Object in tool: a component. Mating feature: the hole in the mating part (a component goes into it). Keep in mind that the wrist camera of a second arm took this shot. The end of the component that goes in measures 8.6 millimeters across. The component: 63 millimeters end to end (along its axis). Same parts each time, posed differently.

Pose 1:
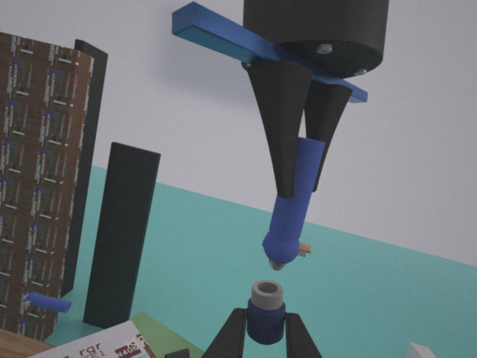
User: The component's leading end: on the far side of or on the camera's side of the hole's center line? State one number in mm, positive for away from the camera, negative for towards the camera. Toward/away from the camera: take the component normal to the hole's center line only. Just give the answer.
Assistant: 5
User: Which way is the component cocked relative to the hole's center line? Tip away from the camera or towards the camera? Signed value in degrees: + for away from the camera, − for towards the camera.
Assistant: 5
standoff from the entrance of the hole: 8 mm

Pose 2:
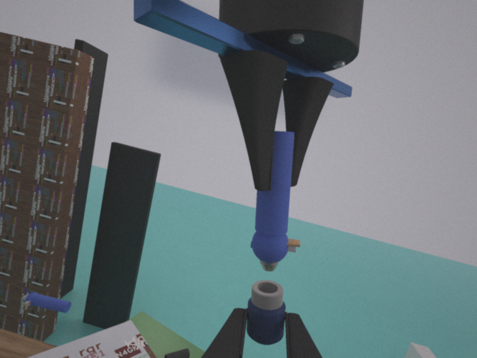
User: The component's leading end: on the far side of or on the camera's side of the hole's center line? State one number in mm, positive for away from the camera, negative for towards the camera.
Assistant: 0
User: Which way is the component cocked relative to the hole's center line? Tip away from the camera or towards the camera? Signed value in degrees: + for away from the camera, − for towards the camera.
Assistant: 0
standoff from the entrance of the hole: 9 mm

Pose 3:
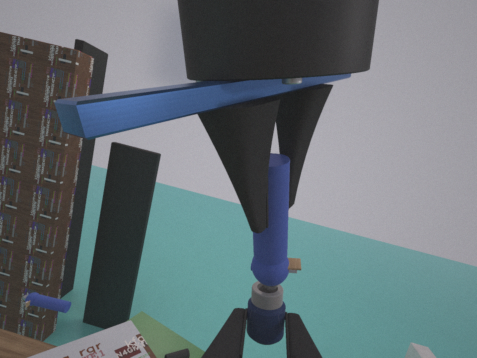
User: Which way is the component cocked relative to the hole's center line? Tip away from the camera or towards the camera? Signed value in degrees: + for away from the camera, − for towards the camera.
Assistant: 17
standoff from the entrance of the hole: 1 mm

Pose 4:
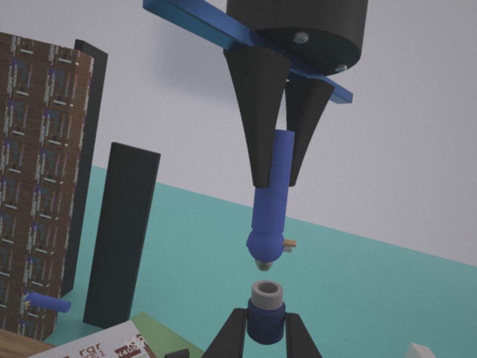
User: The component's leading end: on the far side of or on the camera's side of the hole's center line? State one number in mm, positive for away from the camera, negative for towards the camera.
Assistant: -1
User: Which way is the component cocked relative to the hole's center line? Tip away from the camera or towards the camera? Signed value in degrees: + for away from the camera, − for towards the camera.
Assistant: -2
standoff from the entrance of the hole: 10 mm

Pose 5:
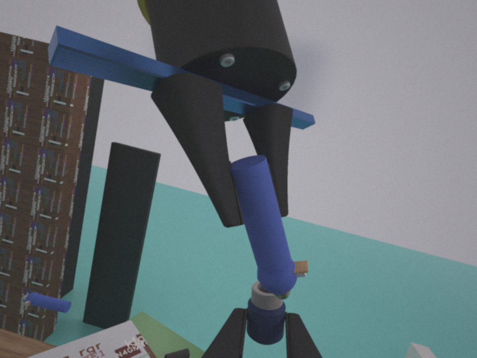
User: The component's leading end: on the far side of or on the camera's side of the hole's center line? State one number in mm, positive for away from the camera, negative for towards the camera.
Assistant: -6
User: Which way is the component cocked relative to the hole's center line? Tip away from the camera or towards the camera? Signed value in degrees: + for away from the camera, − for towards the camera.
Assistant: 15
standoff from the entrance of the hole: 1 mm

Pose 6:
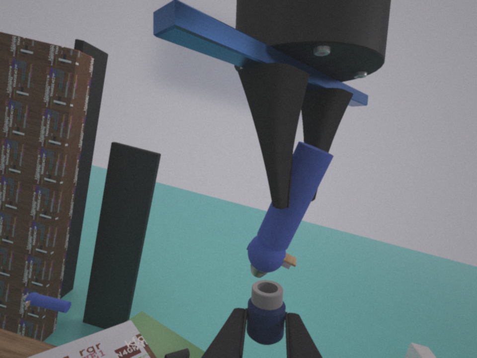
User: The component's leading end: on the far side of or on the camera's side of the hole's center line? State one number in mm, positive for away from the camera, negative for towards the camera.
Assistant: -1
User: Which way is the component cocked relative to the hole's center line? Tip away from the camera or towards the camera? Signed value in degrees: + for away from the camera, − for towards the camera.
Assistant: 7
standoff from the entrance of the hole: 7 mm

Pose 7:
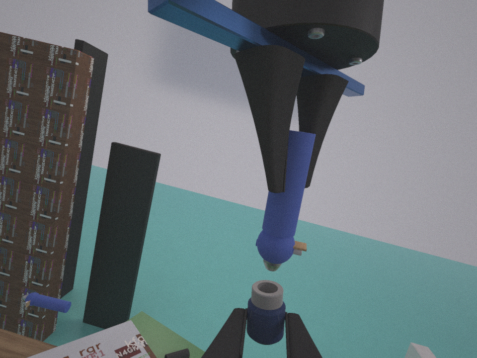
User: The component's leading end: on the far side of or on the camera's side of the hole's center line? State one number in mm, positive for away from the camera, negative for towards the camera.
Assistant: -1
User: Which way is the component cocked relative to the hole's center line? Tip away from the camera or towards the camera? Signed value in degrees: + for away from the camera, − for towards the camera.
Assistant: 4
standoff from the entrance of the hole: 10 mm

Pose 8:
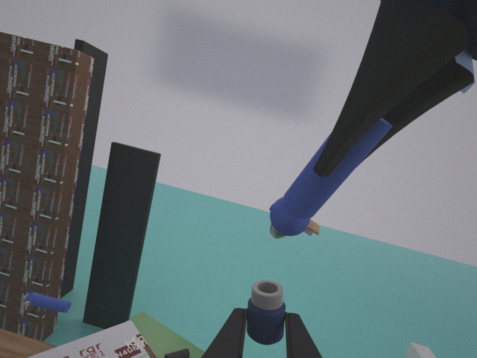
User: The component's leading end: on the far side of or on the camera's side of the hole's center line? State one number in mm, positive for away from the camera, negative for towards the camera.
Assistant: -1
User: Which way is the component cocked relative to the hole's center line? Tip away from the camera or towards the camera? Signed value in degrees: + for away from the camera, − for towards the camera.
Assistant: 21
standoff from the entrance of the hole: 27 mm
